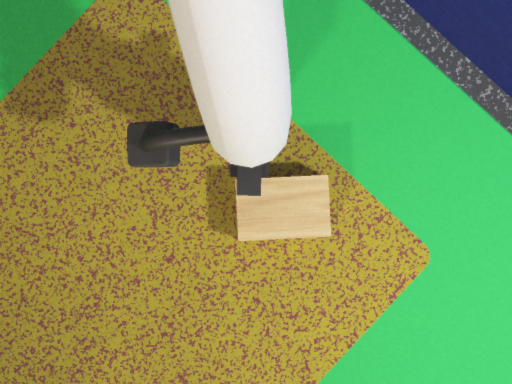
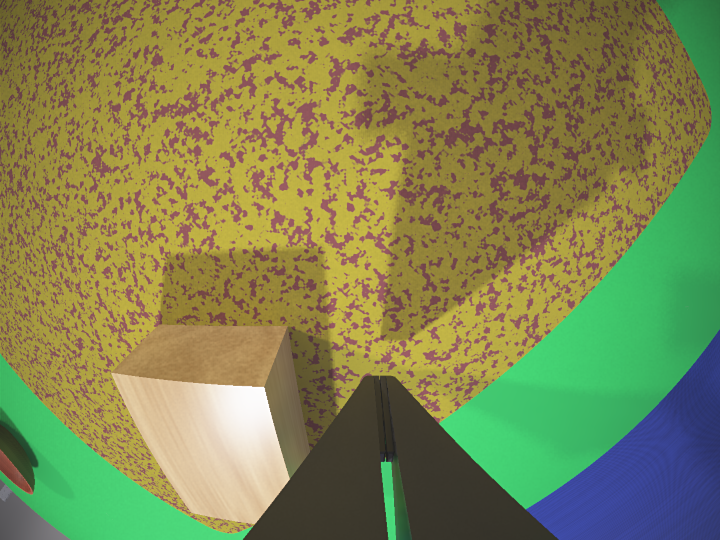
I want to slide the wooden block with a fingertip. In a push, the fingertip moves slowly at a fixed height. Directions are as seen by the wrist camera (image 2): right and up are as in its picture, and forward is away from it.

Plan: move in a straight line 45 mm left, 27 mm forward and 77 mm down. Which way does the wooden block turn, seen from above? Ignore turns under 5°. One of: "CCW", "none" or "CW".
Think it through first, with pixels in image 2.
The push goes from [379, 379] to [285, 496].
In image 2, it goes mostly down.
The center of mass is at [229, 436]. Projected to the push's height, it's at [232, 428].
The push's line passes right of the center of mass.
Pushing down, right of the center of mass, turns it clockwise.
Answer: CW

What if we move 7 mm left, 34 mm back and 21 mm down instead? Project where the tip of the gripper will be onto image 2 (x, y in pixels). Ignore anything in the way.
[360, 484]

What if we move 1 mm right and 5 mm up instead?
[382, 366]
